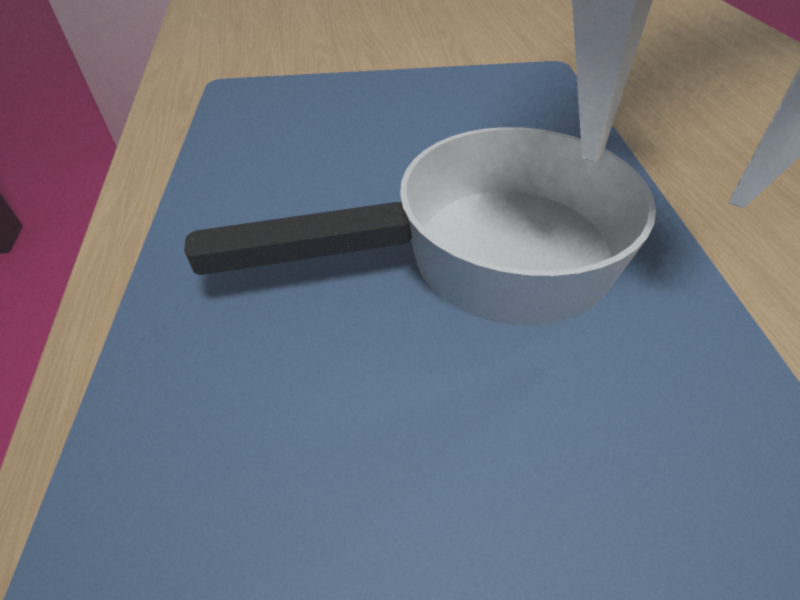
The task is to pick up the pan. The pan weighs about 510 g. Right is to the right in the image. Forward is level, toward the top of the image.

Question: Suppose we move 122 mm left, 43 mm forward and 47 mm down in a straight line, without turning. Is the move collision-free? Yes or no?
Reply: No
